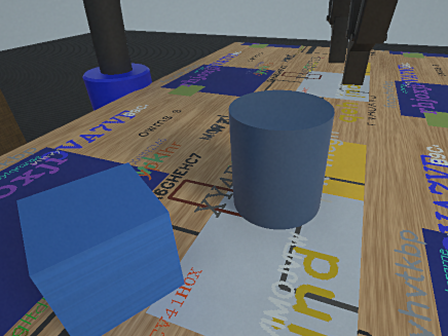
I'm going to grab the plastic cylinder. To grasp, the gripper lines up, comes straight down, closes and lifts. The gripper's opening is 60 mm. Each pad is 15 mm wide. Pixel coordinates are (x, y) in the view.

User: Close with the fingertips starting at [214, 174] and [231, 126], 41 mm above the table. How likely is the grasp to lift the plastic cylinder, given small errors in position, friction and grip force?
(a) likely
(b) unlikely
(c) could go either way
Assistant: b
